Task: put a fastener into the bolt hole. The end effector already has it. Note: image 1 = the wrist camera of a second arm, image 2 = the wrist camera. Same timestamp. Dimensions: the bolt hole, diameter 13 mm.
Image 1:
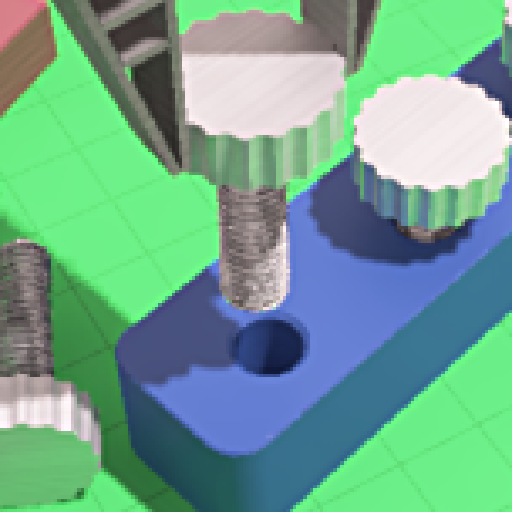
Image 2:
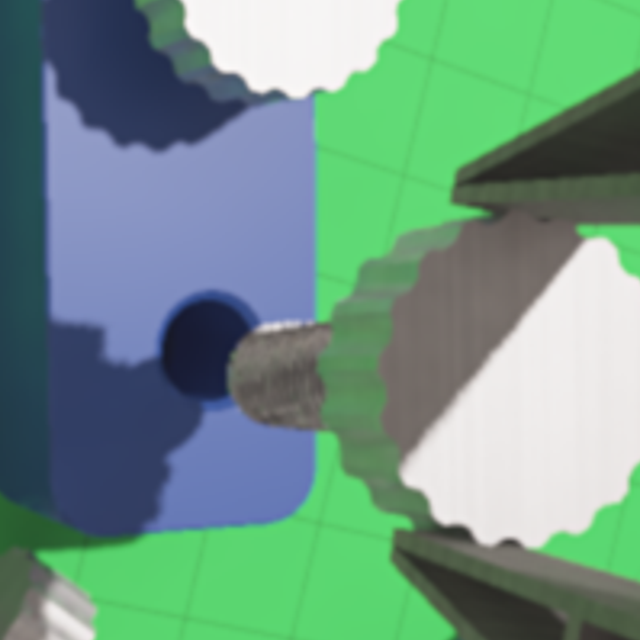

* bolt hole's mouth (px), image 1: [268, 343]
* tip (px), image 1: [254, 287]
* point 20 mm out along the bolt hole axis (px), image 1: [264, 274]
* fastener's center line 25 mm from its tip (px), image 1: [252, 187]
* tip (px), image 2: [273, 376]
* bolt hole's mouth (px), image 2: [211, 351]
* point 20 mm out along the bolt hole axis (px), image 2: [283, 357]
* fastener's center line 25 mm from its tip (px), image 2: [381, 377]
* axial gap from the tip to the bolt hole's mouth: 18.2 mm
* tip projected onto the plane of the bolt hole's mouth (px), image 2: [209, 368]
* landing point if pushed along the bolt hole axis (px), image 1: [258, 349]
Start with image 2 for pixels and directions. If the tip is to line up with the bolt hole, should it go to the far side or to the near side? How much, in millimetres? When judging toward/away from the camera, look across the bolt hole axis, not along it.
far side, 0.1 mm
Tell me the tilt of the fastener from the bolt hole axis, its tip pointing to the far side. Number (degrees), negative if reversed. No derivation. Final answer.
0.8
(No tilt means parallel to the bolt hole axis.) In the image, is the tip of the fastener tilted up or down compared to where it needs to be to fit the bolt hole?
down
